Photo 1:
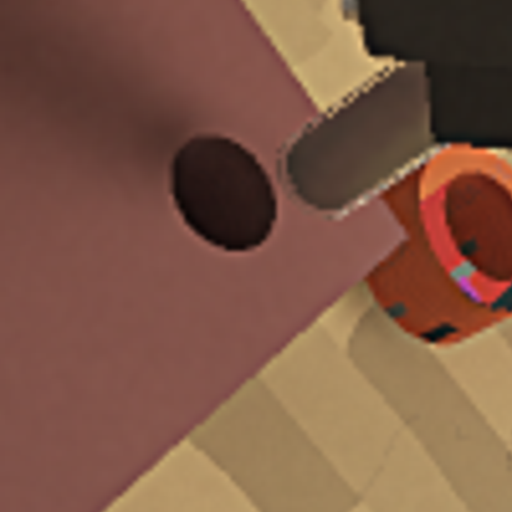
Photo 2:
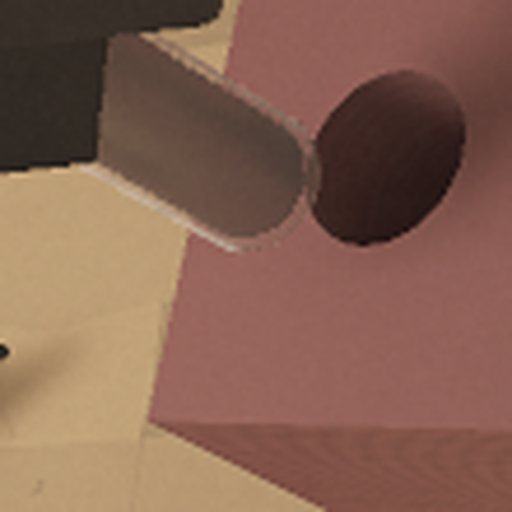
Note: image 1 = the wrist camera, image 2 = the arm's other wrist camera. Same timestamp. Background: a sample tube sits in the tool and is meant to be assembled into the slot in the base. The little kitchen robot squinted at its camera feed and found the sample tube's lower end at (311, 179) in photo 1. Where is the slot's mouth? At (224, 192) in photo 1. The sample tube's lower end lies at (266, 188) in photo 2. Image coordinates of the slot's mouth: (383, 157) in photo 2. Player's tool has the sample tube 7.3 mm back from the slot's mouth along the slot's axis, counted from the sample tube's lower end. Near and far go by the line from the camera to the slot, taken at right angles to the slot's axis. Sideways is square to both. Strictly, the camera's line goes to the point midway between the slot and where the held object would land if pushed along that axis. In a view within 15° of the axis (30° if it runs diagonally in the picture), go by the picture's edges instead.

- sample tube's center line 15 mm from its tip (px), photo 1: (394, 121)
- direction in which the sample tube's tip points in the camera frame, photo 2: [0.68, 0.40, 0.61]
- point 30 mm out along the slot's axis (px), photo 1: (390, 78)
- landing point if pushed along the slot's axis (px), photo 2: (323, 224)
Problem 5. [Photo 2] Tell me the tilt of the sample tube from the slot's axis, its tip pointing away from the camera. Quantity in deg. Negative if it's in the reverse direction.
2
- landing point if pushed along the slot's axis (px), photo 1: (273, 203)
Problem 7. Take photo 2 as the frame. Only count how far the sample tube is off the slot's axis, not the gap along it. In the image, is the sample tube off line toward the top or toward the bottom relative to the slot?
Toward the bottom
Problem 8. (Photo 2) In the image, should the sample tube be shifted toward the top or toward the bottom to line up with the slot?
Toward the top
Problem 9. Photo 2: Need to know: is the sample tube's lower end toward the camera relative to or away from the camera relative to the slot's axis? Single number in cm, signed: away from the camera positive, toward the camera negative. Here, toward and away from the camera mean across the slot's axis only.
0.13
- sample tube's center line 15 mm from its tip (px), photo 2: (140, 113)
